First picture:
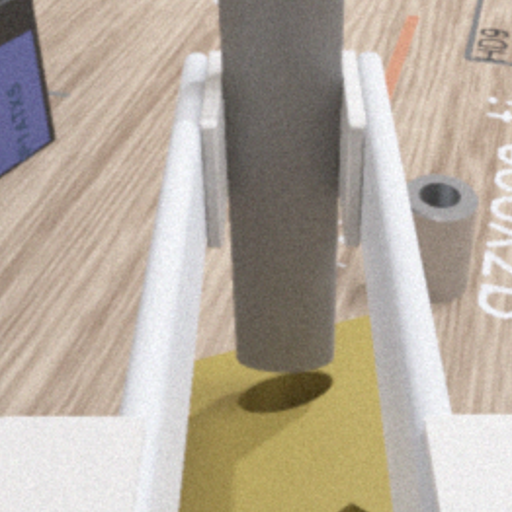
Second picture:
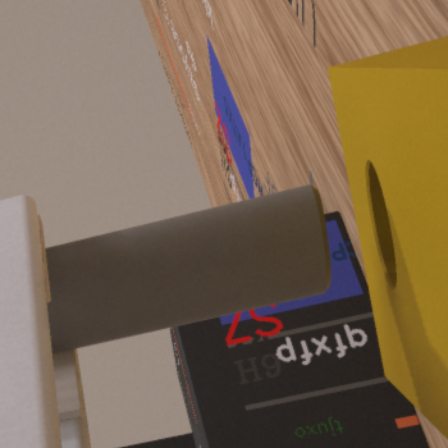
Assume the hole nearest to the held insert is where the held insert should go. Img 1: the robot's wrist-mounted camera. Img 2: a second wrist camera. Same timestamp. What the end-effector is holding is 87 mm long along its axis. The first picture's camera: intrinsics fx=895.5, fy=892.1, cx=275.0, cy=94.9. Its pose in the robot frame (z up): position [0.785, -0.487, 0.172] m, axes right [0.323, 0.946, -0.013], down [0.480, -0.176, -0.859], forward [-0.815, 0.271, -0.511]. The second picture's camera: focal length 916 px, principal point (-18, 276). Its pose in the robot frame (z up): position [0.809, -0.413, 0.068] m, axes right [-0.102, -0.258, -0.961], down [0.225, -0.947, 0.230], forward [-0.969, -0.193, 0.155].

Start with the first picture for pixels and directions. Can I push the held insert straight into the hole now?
No. Twist the held insert 19° counterclockwise, as seen from its back end. Then slide it straight in.
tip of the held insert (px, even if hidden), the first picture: (285, 359)
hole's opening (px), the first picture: (285, 390)
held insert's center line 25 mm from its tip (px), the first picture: (284, 261)
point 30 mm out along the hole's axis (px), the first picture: (284, 276)
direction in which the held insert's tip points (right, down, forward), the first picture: [0.01, 0.86, 0.51]
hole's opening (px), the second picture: (380, 225)
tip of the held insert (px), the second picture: (322, 238)
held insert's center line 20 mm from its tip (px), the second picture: (191, 269)
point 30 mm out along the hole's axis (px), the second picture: (181, 271)
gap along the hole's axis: 0.8 cm
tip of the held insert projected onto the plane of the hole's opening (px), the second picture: (380, 225)
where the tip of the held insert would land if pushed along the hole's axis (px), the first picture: (285, 390)
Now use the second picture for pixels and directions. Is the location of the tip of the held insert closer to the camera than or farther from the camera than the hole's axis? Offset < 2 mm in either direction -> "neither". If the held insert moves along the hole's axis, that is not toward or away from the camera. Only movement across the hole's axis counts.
neither
